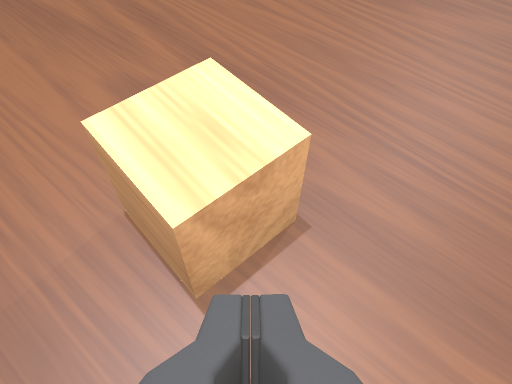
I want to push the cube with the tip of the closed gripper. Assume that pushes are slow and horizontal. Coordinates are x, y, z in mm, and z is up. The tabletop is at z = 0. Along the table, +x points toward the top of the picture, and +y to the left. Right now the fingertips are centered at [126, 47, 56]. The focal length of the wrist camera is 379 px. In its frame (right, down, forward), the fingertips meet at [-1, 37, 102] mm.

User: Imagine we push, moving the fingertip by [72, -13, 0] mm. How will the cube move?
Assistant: It slides, and turns counterclockwise by about 25° (seen from above).

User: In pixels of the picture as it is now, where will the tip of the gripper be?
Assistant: [286, 134]

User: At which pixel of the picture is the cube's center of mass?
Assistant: [203, 178]

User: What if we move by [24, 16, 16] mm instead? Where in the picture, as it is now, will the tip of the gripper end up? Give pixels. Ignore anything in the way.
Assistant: [193, 221]
